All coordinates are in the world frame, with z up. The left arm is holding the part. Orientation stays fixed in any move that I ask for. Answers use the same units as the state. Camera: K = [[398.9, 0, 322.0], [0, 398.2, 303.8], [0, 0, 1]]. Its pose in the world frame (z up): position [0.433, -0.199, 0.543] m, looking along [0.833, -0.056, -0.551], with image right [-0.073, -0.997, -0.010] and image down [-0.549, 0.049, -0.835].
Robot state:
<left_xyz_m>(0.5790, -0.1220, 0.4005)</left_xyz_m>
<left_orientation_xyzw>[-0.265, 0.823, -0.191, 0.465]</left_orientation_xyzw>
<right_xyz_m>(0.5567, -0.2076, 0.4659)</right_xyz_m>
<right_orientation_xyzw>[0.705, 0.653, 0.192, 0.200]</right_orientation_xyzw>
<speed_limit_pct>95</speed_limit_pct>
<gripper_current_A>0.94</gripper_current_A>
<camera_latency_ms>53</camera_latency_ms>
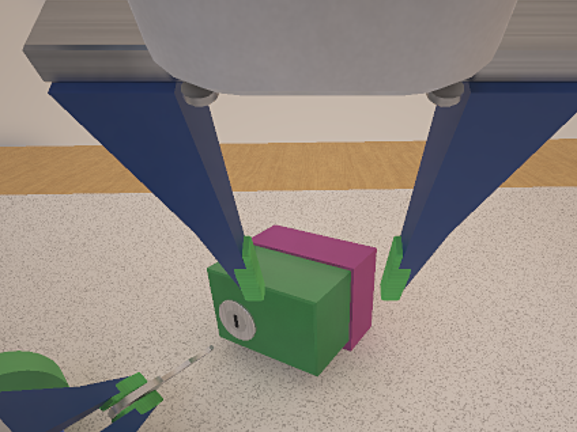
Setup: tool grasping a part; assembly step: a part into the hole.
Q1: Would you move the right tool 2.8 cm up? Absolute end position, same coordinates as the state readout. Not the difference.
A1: (0.5567, -0.2076, 0.4939)
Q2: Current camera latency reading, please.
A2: 53 ms
